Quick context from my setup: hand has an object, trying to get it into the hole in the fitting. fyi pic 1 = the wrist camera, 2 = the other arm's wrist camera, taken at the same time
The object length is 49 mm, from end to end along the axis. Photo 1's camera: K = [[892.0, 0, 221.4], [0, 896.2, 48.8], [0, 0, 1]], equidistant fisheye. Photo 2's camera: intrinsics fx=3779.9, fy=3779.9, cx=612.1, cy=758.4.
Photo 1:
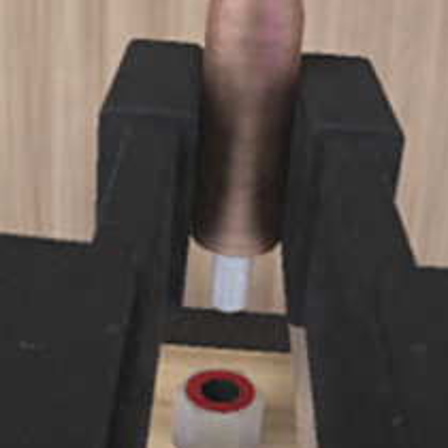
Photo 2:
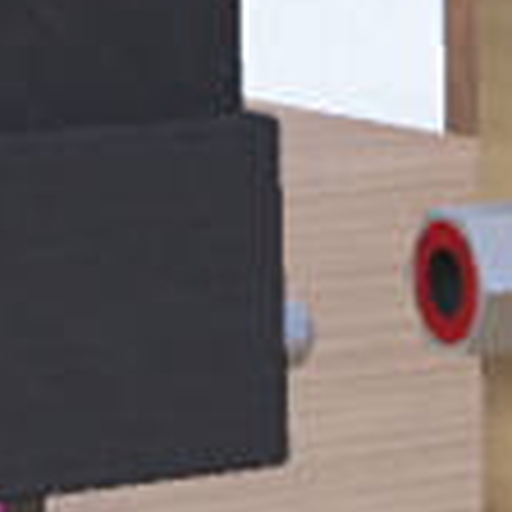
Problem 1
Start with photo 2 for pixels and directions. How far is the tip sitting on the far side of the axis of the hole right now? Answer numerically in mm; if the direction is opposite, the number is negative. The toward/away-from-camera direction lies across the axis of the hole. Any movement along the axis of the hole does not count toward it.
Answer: +0.6

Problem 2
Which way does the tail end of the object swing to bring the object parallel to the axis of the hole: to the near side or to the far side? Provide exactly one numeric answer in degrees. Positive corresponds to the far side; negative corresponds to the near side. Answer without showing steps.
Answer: 0

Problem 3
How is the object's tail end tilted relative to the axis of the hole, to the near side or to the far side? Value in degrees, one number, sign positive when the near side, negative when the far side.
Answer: 0
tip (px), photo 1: [228, 304]
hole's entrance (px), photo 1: [220, 390]
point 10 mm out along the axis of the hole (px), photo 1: [225, 334]
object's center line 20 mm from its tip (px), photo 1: [241, 173]
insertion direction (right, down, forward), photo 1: [-0.08, 0.95, 0.29]
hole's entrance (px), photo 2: [445, 282]
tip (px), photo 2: [301, 332]
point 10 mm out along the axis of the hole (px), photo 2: [336, 294]
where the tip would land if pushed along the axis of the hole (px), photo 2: [445, 316]
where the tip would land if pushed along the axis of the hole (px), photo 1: [221, 379]
